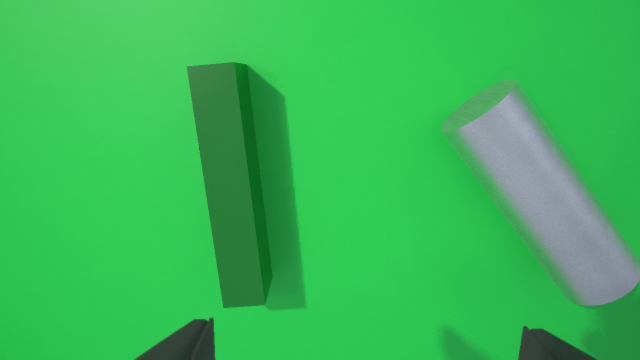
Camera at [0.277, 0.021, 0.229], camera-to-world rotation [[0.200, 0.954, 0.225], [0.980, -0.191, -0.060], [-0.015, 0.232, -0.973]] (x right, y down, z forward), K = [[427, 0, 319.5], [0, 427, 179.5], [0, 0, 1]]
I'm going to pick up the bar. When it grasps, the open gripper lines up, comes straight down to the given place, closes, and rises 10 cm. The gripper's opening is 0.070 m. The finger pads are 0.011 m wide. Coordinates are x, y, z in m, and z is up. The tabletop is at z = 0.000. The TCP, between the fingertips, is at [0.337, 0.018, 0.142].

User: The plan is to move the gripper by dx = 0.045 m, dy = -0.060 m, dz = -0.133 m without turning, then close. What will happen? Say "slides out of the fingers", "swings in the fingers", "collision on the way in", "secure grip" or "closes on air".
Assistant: secure grip

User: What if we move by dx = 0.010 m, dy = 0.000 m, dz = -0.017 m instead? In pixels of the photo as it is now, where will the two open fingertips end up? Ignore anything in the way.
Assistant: [240, 332] and [494, 339]

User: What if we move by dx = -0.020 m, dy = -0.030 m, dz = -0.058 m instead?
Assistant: [160, 208] and [356, 213]

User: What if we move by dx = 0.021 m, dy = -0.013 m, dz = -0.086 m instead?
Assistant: [247, 269] and [407, 273]
